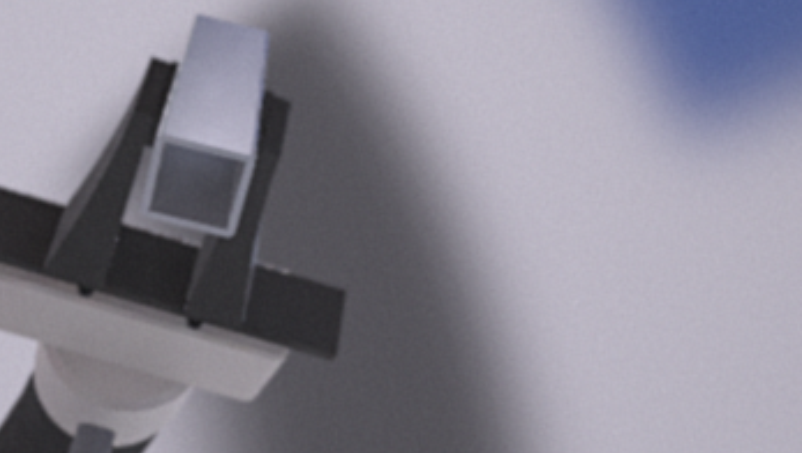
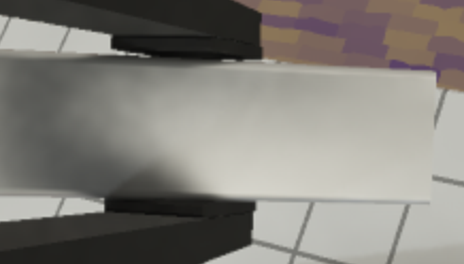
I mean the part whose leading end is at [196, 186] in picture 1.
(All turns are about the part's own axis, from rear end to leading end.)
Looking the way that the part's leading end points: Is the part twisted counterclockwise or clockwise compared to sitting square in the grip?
Clockwise
